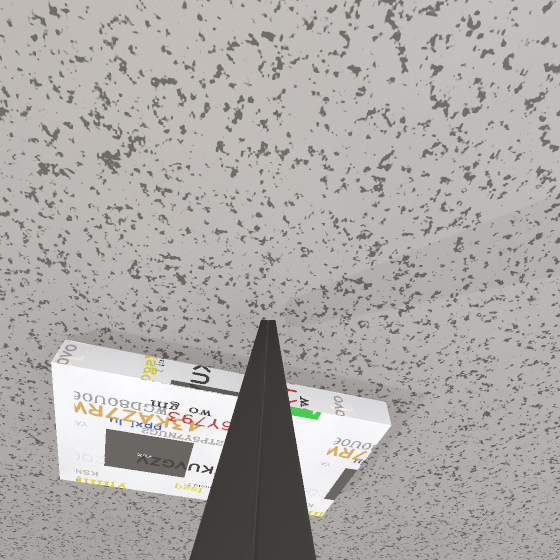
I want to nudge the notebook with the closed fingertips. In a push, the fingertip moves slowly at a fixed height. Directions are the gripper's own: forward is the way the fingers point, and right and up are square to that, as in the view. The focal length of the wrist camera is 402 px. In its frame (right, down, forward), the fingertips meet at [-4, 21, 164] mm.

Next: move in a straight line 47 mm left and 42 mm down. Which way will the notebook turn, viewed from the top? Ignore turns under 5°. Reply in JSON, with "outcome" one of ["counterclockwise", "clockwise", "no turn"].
{"outcome": "counterclockwise"}

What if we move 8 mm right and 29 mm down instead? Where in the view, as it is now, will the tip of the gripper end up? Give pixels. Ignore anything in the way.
[291, 376]
